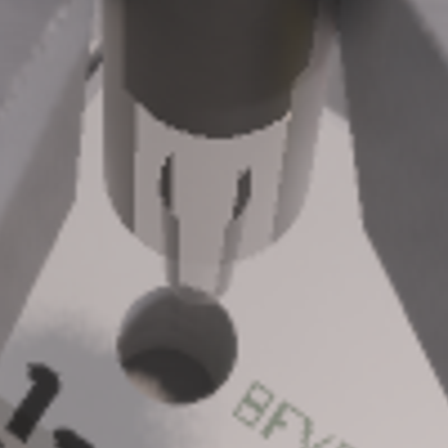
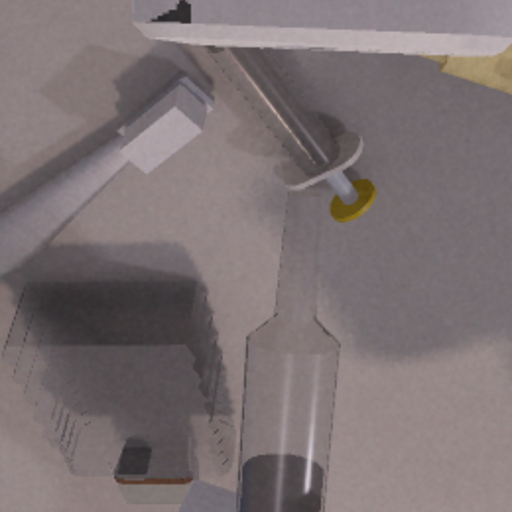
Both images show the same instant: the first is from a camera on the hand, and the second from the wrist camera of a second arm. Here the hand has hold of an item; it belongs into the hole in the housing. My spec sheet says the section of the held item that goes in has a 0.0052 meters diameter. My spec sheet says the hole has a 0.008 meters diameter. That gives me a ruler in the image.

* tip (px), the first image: (198, 271)
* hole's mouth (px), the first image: (177, 344)
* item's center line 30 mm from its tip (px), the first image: (213, 80)
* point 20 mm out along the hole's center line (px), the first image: (201, 250)
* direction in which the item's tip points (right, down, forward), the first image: [-0.02, 0.53, 0.85]
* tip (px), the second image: (305, 193)
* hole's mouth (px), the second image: (307, 47)
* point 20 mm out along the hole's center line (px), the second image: (303, 225)
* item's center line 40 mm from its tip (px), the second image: (280, 501)
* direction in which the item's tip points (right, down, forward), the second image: [0.10, -0.94, -0.32]
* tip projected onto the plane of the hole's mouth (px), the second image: (308, 47)
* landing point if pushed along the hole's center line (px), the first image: (179, 346)

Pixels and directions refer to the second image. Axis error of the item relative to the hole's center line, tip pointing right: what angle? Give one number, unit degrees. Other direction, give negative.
3

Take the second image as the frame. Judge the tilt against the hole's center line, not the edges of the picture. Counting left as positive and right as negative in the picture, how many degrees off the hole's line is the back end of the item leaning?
3°

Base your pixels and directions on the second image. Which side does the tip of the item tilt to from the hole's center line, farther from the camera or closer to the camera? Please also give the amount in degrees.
closer, 1 degree

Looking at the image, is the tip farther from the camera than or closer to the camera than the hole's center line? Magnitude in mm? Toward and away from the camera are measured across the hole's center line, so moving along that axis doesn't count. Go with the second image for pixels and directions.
0.0 mm

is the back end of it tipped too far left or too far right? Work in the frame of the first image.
left

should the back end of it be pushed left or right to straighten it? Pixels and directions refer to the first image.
right
